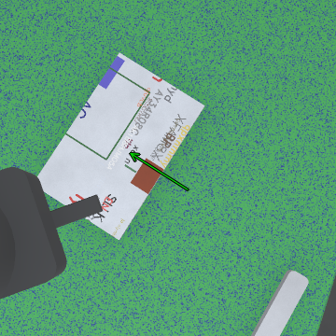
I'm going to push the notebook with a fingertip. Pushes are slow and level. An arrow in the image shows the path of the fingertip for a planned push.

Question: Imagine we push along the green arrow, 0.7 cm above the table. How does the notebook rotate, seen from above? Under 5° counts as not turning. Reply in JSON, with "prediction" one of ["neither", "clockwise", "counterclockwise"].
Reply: {"prediction": "neither"}
